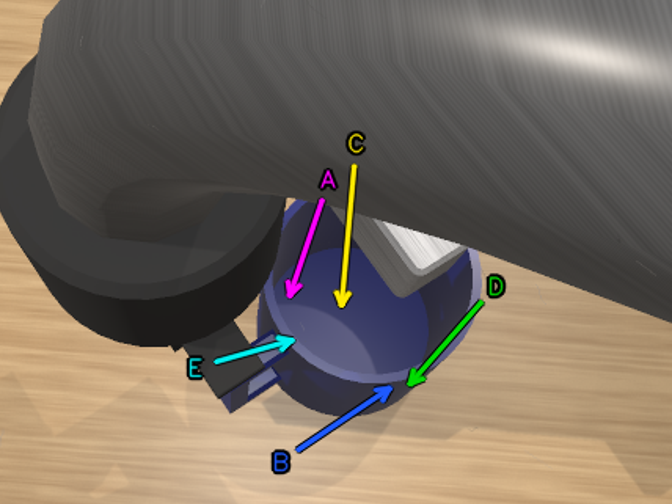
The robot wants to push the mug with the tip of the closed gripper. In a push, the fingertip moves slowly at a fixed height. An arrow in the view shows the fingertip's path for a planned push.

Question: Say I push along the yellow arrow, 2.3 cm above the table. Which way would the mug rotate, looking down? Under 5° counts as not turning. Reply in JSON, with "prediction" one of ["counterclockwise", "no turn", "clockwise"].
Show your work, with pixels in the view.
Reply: The push goes from [354, 166] to [341, 305].
In the view, it goes mostly down.
The center of mass is at [344, 315]. Projected to the push's height, it's at [339, 325].
The push's line passes through the center of mass.
Pushing down, through the center of mass, slides it with almost no turn.
Answer: {"prediction": "no turn"}
